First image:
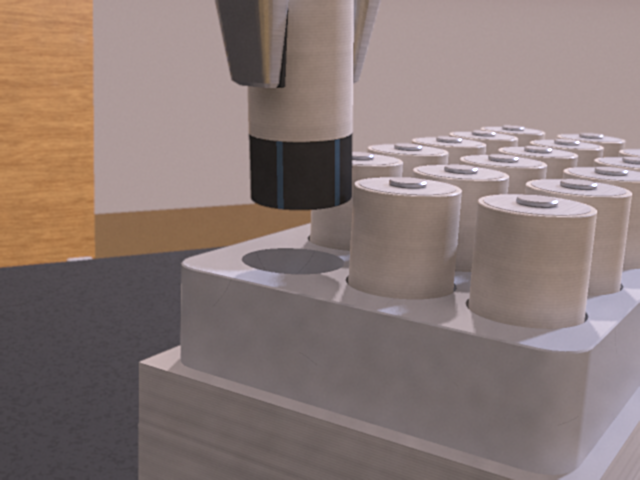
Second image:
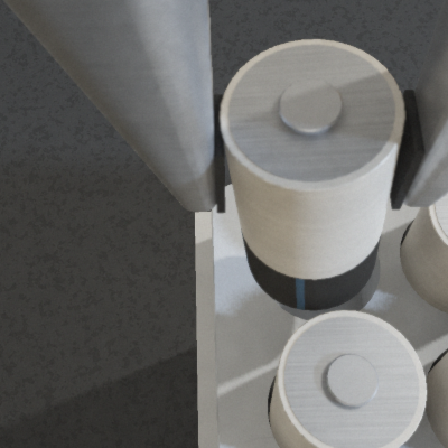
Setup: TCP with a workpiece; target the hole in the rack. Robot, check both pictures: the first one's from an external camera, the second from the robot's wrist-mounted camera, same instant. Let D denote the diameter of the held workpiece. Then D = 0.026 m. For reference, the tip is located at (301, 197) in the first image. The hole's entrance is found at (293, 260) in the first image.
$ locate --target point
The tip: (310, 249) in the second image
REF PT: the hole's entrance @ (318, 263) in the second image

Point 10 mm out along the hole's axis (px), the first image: (294, 223)
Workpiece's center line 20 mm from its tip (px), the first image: (300, 120)
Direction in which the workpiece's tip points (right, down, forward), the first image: [0.00, 0.96, 0.28]
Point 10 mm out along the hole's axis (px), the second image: (323, 246)
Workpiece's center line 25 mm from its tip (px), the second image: (310, 191)
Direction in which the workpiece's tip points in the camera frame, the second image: [0.13, 0.48, 0.87]
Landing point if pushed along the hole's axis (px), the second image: (303, 281)
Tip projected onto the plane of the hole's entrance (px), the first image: (298, 266)

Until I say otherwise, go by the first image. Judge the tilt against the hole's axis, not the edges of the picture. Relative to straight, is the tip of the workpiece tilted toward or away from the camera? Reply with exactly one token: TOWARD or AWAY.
AWAY

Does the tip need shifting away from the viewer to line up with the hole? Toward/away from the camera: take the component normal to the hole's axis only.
Yes

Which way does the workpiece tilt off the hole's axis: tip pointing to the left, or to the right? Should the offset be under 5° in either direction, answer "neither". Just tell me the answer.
neither

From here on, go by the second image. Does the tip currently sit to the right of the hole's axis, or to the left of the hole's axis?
Left

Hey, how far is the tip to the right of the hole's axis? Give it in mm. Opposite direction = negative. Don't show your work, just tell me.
-2.5
